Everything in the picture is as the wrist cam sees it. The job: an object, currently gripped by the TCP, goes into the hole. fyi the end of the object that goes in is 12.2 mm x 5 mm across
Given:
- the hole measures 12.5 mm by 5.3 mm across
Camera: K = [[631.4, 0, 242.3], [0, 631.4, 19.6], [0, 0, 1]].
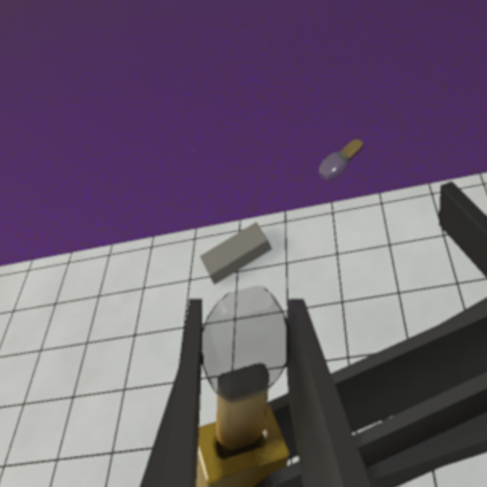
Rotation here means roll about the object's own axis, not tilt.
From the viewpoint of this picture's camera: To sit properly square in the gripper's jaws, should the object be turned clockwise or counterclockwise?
clockwise

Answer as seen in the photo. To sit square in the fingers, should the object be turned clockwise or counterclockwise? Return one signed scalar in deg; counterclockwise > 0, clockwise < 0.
-18

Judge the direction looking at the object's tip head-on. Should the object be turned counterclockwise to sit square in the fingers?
yes
